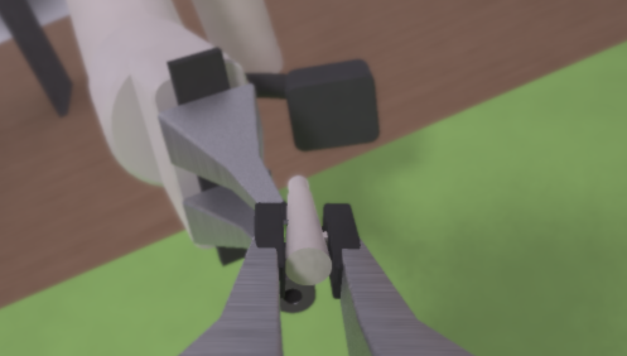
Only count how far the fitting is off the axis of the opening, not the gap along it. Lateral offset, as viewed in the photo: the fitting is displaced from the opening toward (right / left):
Right
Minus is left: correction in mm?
-3.6 mm
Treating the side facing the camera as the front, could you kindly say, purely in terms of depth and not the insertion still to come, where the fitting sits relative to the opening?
In front of it
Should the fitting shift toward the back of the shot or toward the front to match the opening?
Toward the back
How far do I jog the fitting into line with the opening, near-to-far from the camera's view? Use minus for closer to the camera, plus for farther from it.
+32.3 mm
